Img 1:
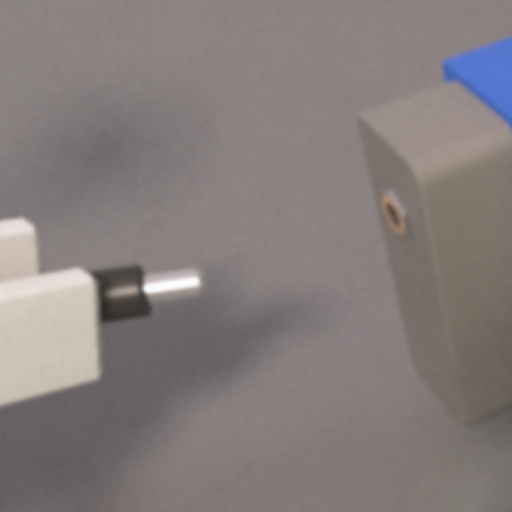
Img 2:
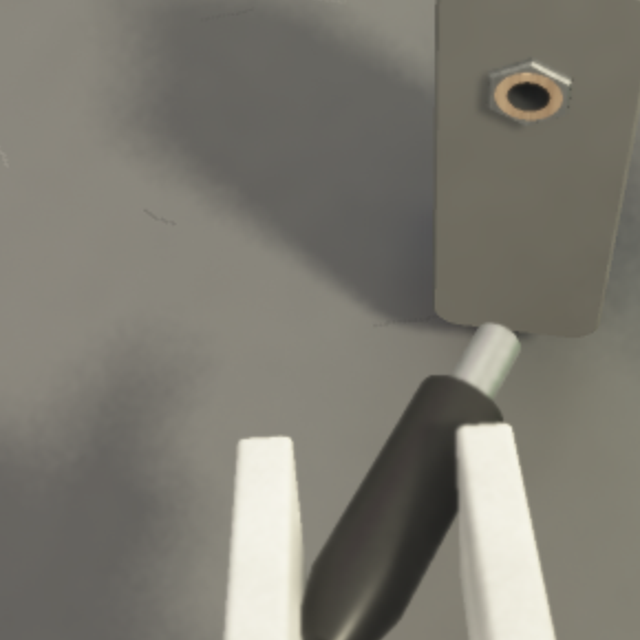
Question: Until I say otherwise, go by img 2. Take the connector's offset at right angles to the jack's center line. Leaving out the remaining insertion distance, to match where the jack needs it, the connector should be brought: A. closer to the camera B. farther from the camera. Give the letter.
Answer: B

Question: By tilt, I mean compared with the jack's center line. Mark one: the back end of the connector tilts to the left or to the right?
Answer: left

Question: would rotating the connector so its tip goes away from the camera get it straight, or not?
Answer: no

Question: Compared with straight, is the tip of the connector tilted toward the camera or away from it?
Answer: The tip is tilted 3° away from the camera.
